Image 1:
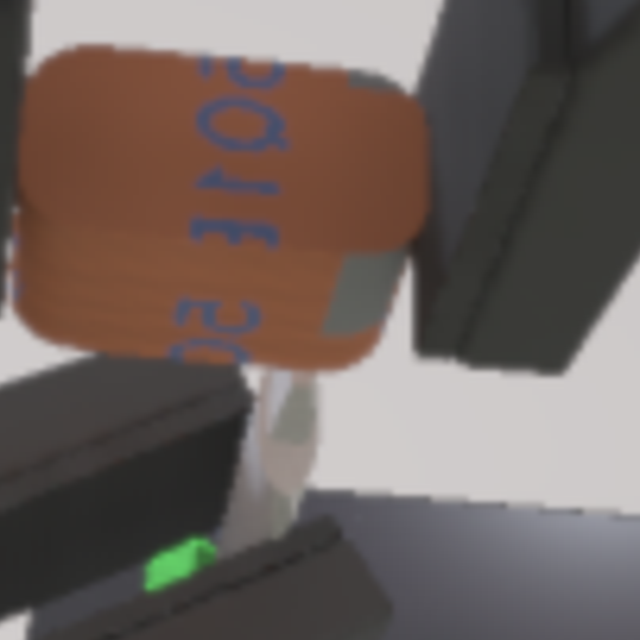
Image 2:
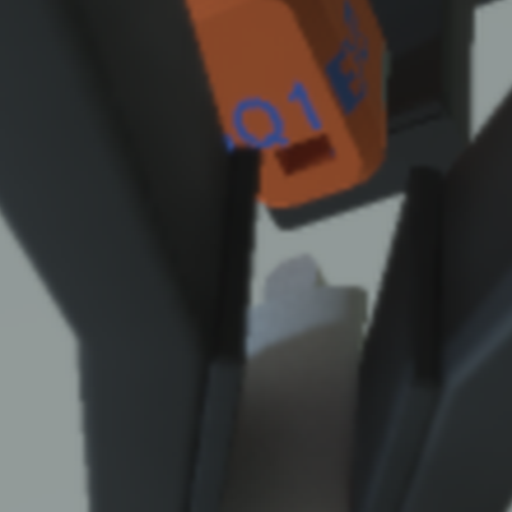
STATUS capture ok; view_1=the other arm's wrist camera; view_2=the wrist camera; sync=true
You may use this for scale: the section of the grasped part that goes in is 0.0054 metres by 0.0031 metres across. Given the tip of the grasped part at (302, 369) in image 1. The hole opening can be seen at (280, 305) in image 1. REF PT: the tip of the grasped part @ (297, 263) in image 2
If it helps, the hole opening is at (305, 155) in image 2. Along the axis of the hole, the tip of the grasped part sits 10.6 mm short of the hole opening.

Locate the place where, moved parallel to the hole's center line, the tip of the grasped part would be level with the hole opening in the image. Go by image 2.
(302, 186)

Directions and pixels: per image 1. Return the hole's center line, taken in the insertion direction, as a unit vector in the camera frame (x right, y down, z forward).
[0.05, -0.43, -0.90]

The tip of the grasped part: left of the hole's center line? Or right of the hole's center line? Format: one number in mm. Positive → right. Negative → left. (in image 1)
3.0

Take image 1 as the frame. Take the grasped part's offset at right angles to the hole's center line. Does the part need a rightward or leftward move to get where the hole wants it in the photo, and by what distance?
Leftward, 3.0 mm

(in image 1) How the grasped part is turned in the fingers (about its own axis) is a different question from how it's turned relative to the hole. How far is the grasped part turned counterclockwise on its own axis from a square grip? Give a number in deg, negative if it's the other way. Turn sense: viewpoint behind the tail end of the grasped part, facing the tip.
31.3

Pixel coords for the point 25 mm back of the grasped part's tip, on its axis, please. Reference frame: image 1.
(255, 523)

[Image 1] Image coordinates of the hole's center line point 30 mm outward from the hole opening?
(224, 505)

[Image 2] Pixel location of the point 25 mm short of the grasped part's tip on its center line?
(284, 464)

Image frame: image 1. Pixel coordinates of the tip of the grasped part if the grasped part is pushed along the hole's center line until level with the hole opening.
(327, 290)

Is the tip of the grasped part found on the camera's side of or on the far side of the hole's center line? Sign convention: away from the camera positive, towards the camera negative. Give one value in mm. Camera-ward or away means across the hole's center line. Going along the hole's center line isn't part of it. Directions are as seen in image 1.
2.4

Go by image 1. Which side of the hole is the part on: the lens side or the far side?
the far side

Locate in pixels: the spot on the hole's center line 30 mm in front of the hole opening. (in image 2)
(290, 388)
